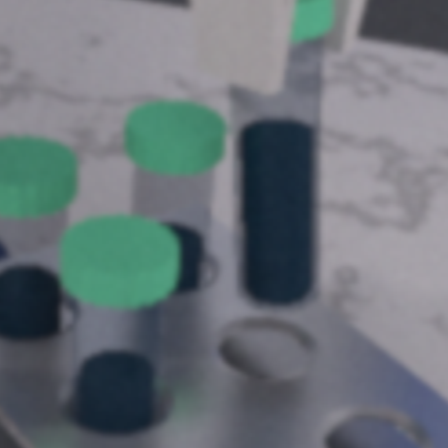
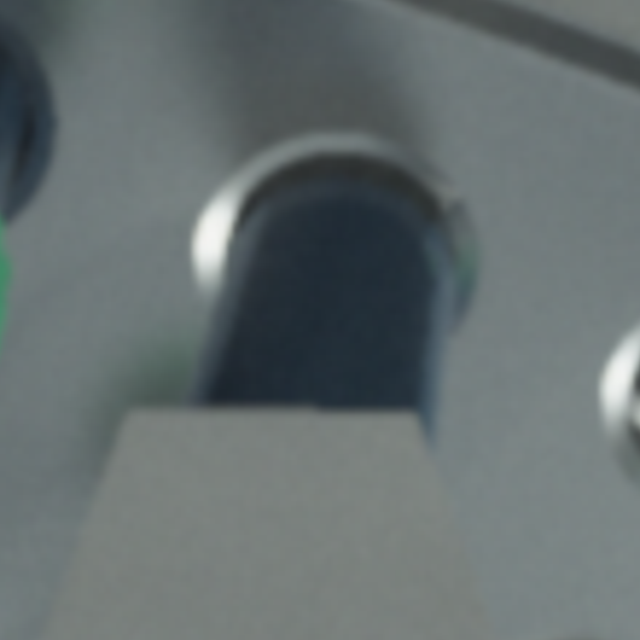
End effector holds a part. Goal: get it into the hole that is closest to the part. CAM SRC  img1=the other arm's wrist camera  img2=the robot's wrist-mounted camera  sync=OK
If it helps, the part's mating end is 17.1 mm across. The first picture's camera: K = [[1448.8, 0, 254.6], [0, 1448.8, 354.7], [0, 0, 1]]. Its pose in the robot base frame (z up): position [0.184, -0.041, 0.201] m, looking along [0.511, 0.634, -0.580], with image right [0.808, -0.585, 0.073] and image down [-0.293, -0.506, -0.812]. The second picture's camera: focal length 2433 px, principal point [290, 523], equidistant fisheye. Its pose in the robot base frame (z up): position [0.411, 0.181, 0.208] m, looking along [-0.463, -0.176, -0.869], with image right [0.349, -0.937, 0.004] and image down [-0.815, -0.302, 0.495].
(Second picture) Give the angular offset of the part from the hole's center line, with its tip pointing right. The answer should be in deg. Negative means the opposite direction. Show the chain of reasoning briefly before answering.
Tip at [341, 278]
20 mm back along its center line: [315, 396]
If it were straight, that would be at [347, 396]
The difference has a component of 32.1 px left
At about 14.68 px/mm, that's 32.1 / 14.68 = 2.2 mm
Its back end leans asin(2.2 / 20) = 6° that way, so its tip points right
Answer: 6
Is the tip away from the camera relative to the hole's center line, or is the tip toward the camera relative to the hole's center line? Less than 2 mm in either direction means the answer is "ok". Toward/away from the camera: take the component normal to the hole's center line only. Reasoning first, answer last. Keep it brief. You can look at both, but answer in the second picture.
The second picture: tip at [341, 278], hole at [338, 265]
The first picture: tip at [278, 293], hole at [264, 347]
Let g be the gap along the axis, d the offset away from the second picture's camera, and s the offset to the right in the second picture
s ≈ 0.2 mm
In the second picture it looks 1.0 mm out along the axis: 0.4 g + 0.92 d = 1.0
In the first picture it looks 11.3 mm out along the axis: 0.82 g - 0.51 d - 0.26 s = 11.3
Solving: g = 11.4 mm, d = -3.9 mm
Answer: toward
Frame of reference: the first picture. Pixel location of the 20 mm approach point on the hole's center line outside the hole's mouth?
[271, 265]
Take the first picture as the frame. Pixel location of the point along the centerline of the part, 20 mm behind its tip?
[277, 205]
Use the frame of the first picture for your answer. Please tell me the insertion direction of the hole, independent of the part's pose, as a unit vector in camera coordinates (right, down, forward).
[-0.07, 0.81, 0.58]
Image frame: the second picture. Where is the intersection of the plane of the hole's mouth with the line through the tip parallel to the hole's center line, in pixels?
[338, 220]
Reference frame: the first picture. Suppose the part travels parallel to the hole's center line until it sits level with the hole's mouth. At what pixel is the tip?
[274, 338]
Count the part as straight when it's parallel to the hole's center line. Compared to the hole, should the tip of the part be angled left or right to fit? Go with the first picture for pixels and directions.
Left.
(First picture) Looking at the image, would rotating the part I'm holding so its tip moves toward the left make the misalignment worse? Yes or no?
No
